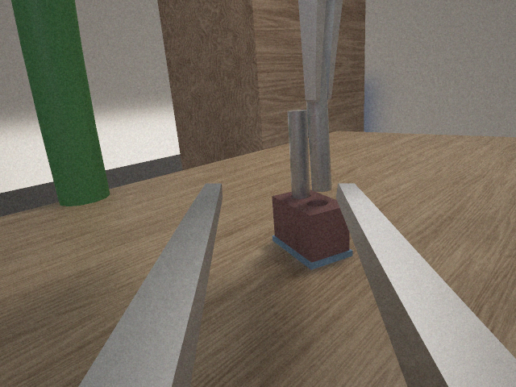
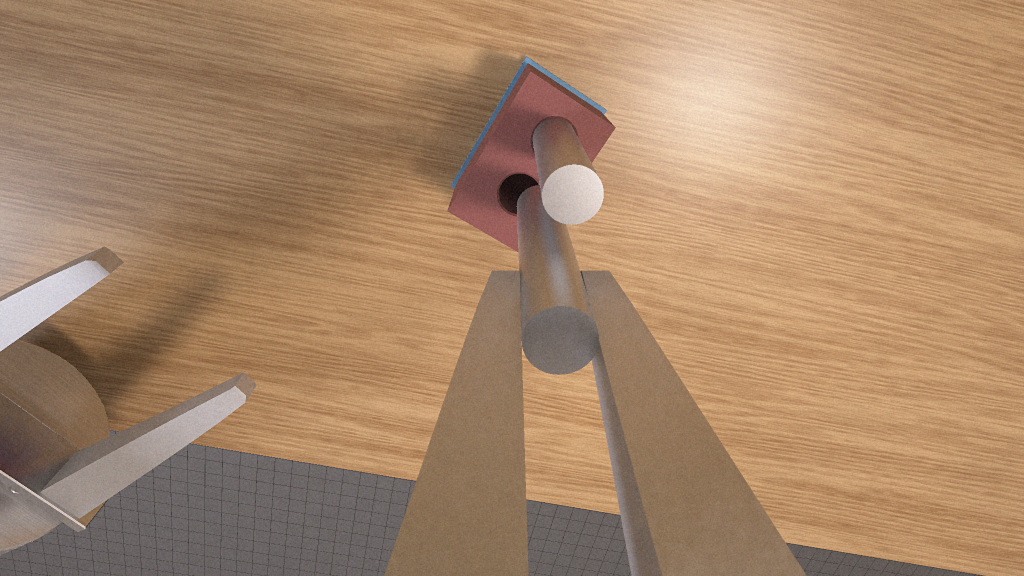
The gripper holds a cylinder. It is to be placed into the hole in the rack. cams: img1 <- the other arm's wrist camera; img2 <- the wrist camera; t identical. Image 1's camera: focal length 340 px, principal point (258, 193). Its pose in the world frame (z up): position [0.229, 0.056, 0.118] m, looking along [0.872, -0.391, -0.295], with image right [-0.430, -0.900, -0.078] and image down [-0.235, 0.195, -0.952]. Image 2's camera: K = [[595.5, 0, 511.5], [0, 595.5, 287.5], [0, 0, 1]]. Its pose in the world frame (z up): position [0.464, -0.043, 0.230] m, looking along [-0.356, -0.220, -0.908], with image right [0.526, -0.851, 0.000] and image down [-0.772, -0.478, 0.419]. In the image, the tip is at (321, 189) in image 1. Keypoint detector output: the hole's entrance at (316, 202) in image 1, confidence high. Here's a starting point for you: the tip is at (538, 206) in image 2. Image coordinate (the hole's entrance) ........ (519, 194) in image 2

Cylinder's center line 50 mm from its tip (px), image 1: (317, 117)
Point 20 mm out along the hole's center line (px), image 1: (316, 175)
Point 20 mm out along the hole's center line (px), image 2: (520, 213)
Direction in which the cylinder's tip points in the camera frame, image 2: [0.00, -0.39, 0.92]
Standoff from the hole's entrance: 9 mm
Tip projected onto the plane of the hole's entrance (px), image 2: (537, 199)
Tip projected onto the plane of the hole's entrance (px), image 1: (322, 200)
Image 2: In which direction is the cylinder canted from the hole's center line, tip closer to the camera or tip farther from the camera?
Farther
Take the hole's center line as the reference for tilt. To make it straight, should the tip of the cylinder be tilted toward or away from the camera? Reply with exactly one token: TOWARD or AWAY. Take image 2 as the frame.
TOWARD
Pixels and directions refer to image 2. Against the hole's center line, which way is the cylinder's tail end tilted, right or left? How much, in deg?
0°
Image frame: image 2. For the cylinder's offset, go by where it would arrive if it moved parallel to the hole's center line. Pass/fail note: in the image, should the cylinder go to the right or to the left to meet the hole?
To the left
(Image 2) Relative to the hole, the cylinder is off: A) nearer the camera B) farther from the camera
B
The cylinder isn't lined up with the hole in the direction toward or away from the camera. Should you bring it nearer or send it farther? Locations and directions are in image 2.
Nearer
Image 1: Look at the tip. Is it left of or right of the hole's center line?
Right
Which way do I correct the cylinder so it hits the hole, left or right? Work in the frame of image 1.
left
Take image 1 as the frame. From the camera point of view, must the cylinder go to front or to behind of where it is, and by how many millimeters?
To front, 5 mm
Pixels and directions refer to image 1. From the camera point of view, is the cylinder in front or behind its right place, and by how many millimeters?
Behind, 5 mm
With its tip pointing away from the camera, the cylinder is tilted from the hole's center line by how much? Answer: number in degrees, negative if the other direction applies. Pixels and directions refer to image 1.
-1
